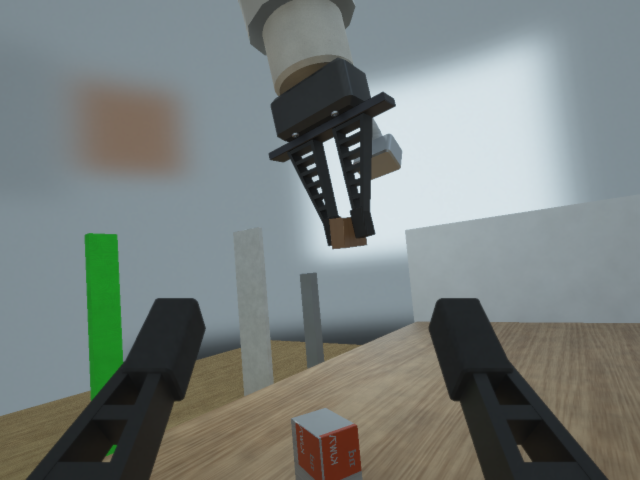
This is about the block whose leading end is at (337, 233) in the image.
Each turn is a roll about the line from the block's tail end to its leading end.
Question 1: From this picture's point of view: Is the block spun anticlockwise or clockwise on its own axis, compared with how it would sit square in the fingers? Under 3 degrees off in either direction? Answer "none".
clockwise

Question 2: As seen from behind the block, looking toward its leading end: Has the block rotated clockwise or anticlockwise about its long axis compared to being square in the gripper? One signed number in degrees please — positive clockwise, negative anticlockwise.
-9

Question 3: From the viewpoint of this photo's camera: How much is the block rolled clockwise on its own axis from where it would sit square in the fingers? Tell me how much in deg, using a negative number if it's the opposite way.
+9
